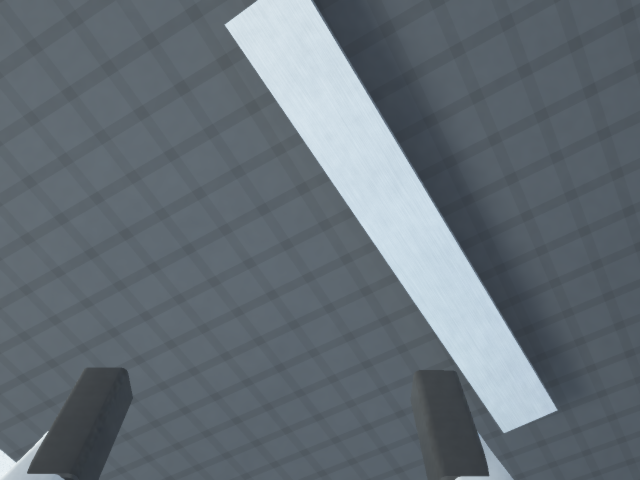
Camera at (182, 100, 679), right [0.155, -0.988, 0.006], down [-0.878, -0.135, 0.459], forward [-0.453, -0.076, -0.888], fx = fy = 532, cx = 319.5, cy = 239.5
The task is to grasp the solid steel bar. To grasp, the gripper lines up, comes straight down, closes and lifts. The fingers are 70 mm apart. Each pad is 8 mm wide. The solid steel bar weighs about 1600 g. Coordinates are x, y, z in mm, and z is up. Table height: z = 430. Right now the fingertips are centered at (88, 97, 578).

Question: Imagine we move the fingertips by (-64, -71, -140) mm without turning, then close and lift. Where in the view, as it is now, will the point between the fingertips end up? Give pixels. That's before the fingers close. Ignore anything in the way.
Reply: (406, 309)

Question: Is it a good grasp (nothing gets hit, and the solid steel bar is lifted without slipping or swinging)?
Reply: No.
